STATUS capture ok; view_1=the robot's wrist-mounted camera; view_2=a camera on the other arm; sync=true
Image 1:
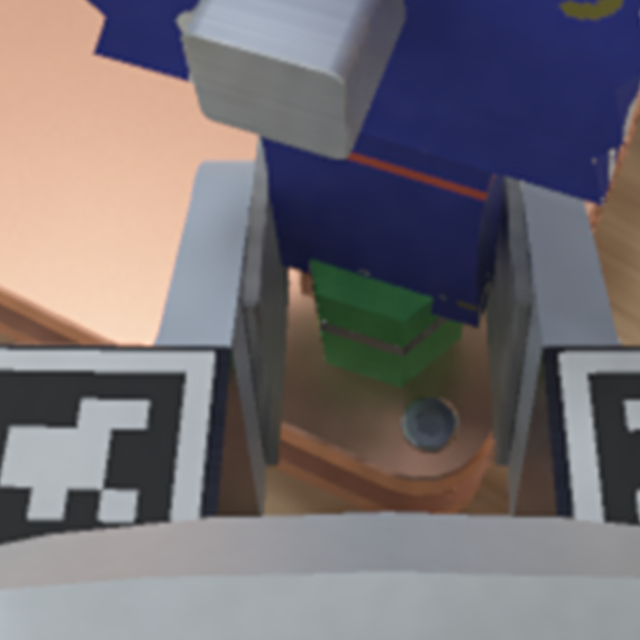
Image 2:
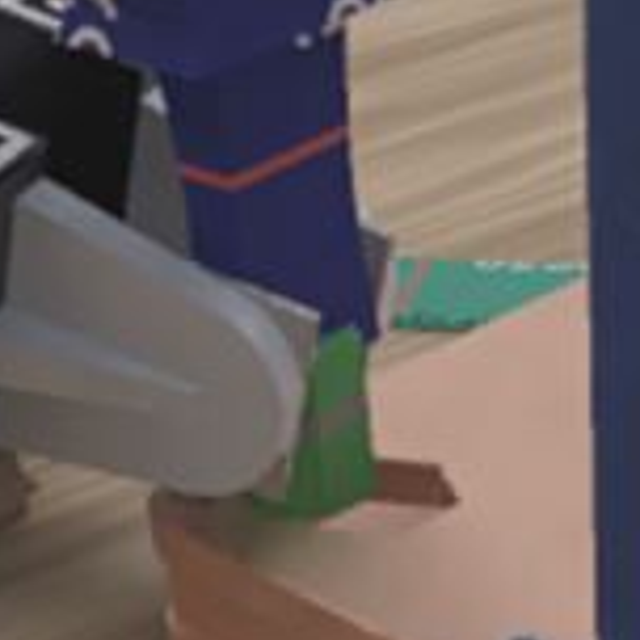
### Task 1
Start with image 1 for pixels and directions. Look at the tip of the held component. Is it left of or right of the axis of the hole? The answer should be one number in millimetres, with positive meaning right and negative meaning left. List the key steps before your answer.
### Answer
Tip at (386, 317), hole at (376, 245)
Gap along the axis ≈ 0.2 mm
Pushed straight in, it lands at (386, 317)
Its miss has a component of 8.8 px right
Scale that way ≈ 10.8 px/mm
Offset = 8.8 / 10.8 = 0.8 mm
=> 0.8

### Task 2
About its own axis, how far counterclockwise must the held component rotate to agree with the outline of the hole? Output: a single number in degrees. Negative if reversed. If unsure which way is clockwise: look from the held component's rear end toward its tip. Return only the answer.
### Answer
-6

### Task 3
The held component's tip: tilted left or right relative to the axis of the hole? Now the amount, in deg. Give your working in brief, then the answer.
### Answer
Tip at (386, 317)
30 mm back along its center line: (386, 160)
If it were straight, that would be at (386, 160)
The difference has a component of 0.0 px right
At about 14.3 px/mm, that's 0.0 / 14.3 = 0.0 mm
Its rear end leans asin(0.0 / 30) = 0° that way
=> 0°

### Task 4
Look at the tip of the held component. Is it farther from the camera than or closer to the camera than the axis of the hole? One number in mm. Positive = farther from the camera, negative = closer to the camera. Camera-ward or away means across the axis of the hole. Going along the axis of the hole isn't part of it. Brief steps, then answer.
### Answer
Image 1: tip at (386, 317), hole at (376, 245)
Image 2: tip at (307, 487), hole at (378, 494)
Let g be the gap along the axis, d the offset away from image 1's camera, and s the offset to the right in image 1
s ≈ 0.8 mm
In image 1 it looks -6.6 mm out along the axis: 0.42 g + 0.91 d - 0.01 s = -6.6
In image 2 it looks 1.2 mm out along the axis: 0.87 g - 0.2 d - 0.45 s = 1.2
Solving: g = 0.1 mm, d = -7.3 mm
=> -7.3
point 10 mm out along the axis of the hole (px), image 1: (376, 197)
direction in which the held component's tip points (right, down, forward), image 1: [-0.01, 0.41, 0.91]
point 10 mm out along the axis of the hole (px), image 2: (369, 405)
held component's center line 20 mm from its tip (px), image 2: (284, 304)
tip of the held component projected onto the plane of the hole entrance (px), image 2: (307, 489)
